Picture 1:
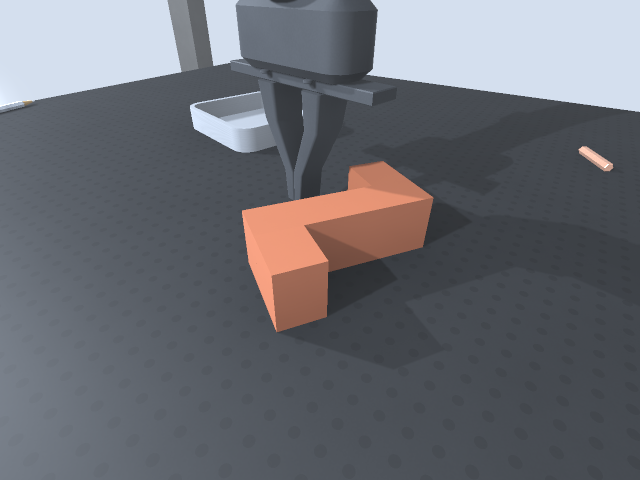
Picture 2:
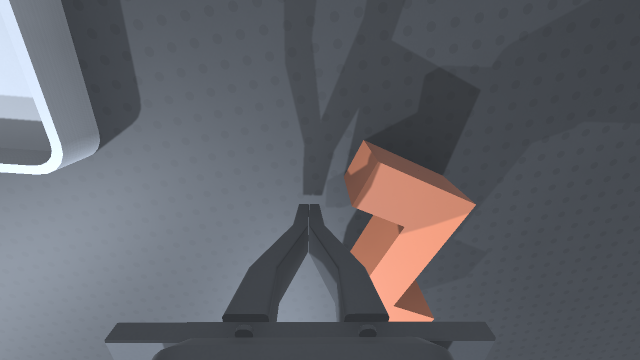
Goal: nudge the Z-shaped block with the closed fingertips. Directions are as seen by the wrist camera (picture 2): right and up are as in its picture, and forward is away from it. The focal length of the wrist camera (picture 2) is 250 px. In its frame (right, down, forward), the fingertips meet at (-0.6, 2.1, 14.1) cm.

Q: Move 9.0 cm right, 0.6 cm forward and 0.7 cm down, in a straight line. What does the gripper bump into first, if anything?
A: The Z-shaped block

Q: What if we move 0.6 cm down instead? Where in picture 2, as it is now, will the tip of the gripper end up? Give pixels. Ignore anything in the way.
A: (308, 228)

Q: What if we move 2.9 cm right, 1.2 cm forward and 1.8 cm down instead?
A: (356, 243)

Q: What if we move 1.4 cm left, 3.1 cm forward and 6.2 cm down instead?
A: (290, 301)
